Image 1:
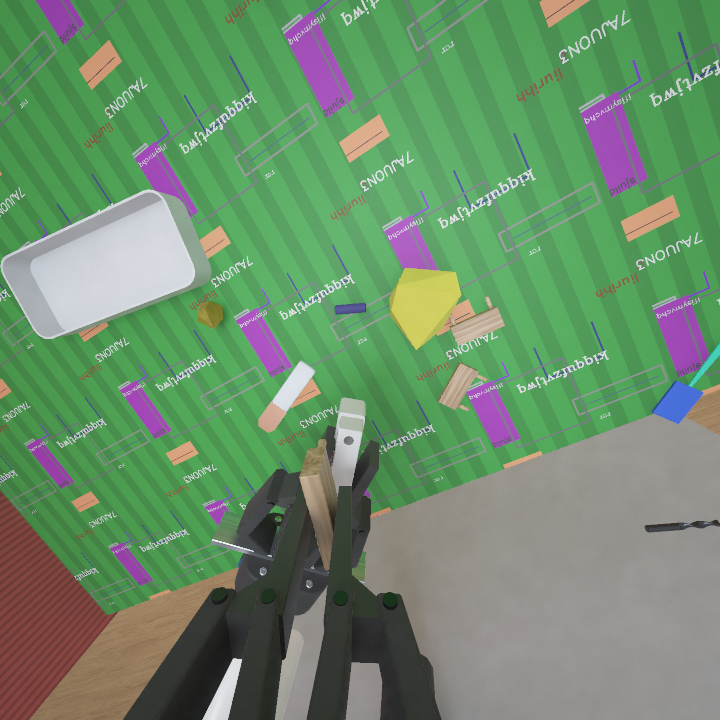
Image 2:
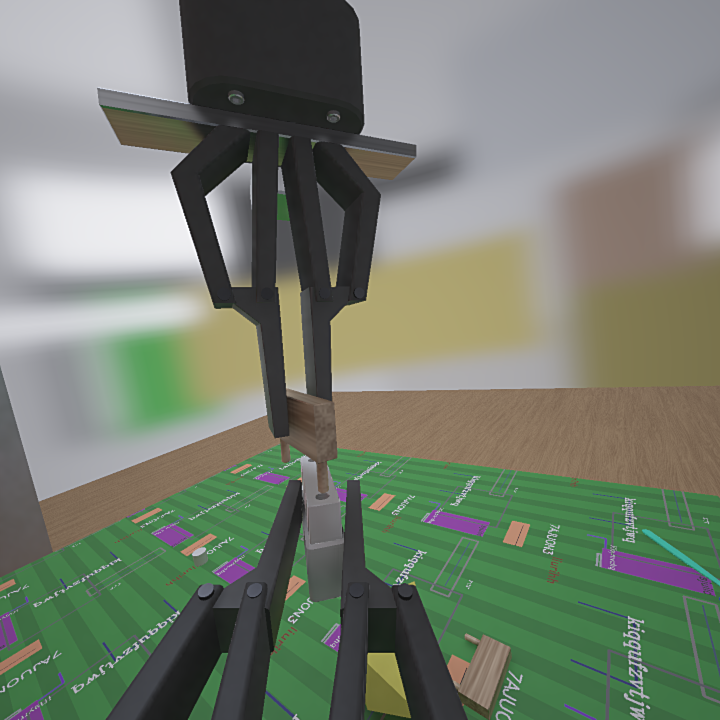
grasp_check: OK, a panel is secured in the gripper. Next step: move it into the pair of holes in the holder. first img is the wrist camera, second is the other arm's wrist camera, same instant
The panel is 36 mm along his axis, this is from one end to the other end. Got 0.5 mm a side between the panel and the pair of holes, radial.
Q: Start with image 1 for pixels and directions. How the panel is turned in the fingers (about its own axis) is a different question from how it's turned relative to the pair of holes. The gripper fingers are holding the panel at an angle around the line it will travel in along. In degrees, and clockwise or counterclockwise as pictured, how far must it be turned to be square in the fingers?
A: 11 degrees, clockwise
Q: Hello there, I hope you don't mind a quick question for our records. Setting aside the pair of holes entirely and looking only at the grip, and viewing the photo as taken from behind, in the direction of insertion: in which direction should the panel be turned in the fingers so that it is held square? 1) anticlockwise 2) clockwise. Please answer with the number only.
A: 2
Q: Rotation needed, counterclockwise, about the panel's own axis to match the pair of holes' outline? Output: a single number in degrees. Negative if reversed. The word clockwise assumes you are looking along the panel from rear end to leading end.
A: -20
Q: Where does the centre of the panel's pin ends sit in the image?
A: (330, 474)
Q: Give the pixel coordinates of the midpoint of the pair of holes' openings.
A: (342, 473)
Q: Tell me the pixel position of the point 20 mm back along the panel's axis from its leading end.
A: (326, 500)
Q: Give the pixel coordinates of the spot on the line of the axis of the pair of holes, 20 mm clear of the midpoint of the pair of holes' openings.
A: (339, 498)
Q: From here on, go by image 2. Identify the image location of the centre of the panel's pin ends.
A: (302, 474)
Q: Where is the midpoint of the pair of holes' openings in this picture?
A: (317, 475)
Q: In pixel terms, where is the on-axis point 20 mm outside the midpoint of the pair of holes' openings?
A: (314, 432)
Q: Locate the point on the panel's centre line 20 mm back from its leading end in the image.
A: (299, 430)
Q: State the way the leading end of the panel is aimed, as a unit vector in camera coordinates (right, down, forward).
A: [0.06, 1.00, 0.08]
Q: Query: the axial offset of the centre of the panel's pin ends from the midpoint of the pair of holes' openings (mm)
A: 1.6
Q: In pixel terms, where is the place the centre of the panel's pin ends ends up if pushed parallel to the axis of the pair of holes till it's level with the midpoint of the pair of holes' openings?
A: (303, 478)
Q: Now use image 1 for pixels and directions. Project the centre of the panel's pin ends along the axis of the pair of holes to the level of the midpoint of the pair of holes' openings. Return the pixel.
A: (330, 472)
